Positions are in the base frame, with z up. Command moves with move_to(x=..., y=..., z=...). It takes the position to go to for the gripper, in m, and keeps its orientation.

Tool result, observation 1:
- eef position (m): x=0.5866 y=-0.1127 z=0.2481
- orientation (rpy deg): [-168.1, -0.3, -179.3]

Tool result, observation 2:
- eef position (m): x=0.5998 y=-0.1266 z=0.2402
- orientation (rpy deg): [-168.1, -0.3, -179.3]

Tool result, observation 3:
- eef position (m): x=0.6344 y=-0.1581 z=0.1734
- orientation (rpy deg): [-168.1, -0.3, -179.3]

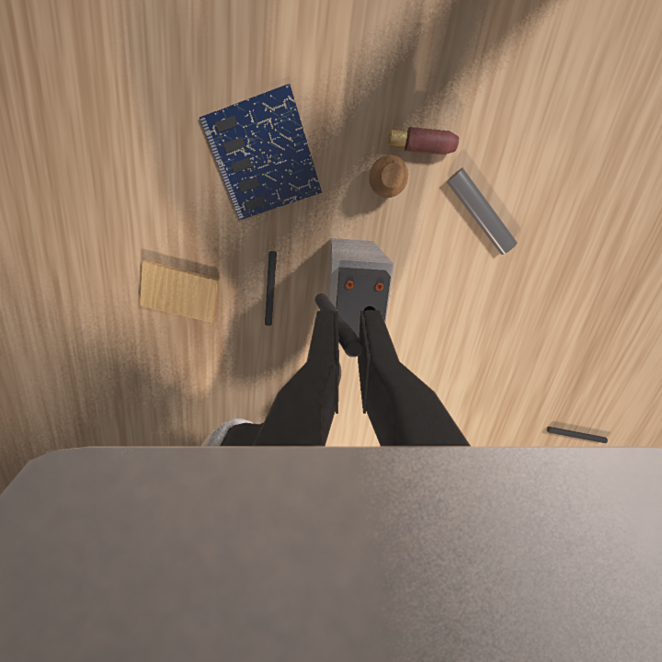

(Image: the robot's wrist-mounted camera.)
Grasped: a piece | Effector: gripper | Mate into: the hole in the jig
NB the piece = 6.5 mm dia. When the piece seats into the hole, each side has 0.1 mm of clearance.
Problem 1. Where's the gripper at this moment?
x=0.6344 y=-0.1581 z=0.1734

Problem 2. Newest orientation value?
[-168.1, -0.3, -179.3]
